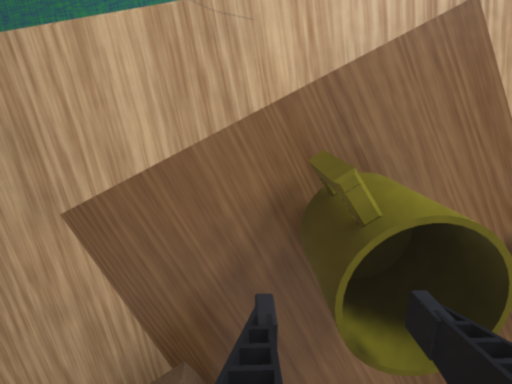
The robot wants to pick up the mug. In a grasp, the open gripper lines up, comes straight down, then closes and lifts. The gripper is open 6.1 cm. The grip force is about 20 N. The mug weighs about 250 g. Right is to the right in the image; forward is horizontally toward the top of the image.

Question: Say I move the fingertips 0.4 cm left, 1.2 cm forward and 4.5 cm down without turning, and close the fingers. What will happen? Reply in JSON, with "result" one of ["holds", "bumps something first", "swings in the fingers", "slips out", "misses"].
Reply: {"result": "holds"}

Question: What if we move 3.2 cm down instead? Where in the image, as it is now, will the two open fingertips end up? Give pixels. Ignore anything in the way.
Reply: (267, 274) and (377, 273)

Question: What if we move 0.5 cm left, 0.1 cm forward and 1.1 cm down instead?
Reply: (261, 294) and (386, 292)

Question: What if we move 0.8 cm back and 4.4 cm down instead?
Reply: (265, 276) and (368, 274)

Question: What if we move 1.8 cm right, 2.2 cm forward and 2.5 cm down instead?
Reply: (304, 241) and (421, 240)

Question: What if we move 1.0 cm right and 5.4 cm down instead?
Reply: (281, 255) and (379, 254)

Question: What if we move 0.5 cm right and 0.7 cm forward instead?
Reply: (284, 297) and (420, 295)

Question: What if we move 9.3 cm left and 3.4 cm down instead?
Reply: (94, 276) and (208, 274)
